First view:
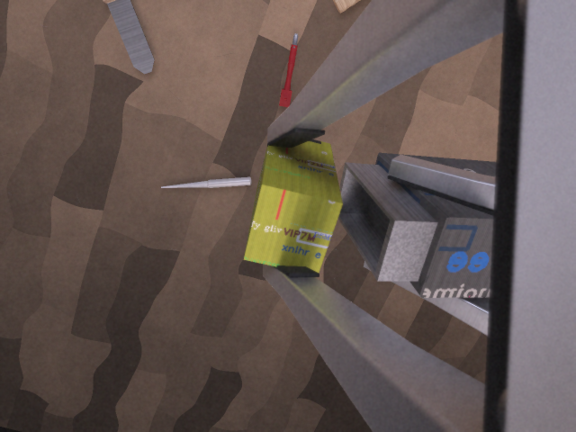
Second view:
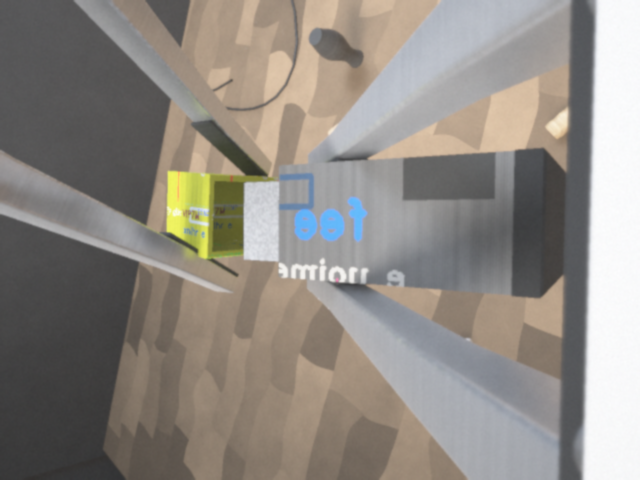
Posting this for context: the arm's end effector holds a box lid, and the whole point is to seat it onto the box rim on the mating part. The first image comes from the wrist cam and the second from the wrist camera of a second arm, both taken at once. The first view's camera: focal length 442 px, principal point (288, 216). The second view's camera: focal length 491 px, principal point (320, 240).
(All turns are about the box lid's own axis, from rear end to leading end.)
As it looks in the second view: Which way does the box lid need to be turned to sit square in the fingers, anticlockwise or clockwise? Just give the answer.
clockwise

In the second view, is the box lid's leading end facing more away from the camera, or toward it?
toward

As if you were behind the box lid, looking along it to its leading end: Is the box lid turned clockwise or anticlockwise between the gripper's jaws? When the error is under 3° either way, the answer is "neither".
clockwise
